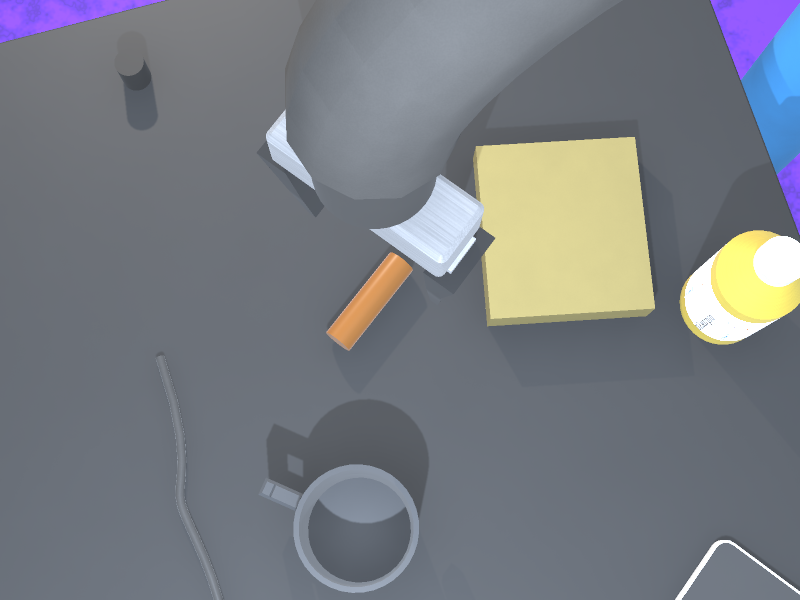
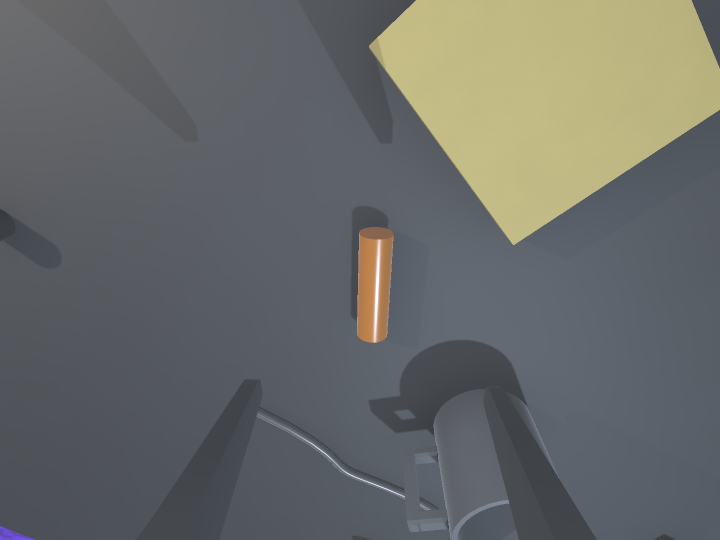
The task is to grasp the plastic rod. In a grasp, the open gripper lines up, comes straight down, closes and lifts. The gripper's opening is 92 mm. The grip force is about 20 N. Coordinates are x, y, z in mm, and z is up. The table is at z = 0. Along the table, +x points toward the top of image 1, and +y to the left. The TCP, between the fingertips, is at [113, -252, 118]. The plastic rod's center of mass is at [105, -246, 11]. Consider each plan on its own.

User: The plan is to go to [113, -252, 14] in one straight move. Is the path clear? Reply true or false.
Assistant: true

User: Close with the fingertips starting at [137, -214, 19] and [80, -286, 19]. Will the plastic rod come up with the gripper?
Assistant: No

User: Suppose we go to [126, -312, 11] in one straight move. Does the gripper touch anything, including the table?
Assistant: Yes

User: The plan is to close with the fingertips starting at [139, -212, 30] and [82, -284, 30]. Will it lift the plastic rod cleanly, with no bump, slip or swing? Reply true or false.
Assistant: false

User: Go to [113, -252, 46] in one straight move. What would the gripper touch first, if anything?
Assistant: Nothing

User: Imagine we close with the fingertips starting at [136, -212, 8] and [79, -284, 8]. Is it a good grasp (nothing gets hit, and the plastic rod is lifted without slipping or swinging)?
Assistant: Yes

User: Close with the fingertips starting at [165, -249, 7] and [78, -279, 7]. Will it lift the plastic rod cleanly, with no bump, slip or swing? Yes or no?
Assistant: Yes

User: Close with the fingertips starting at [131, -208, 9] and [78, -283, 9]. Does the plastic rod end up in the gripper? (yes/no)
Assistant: yes

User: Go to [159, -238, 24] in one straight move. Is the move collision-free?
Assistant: Yes

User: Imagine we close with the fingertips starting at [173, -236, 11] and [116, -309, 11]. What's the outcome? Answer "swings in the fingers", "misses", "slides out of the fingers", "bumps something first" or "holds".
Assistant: misses

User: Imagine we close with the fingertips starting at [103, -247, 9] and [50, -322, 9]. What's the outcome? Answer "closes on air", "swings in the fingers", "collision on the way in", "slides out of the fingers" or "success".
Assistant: collision on the way in

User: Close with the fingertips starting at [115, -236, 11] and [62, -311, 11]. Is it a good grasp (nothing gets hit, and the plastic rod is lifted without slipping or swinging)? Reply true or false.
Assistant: true

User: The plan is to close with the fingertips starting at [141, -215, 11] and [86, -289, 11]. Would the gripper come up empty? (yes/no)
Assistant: no
